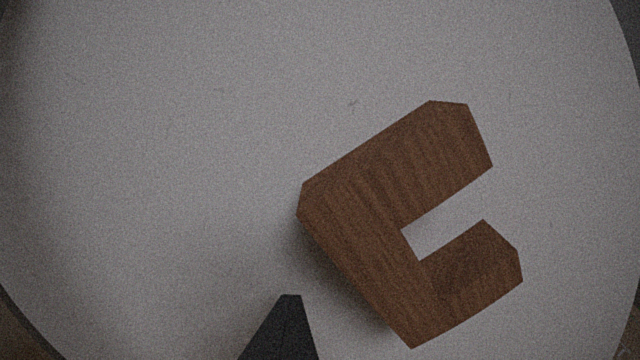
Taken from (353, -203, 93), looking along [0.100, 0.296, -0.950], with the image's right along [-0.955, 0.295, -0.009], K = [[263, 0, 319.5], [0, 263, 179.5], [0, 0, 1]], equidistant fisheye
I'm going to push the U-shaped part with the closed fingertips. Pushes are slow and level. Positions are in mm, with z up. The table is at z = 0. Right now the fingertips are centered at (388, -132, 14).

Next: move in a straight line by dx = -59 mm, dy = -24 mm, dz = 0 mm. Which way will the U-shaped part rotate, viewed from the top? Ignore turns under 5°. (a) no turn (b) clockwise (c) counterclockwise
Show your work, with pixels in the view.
The push goes from (292, 300) to (427, 212).
In the view, it goes mostly right.
The center of mass is at (416, 245).
The push's line passes above the center of mass.
Pushing right, above the center of mass, turns it clockwise.
Answer: b
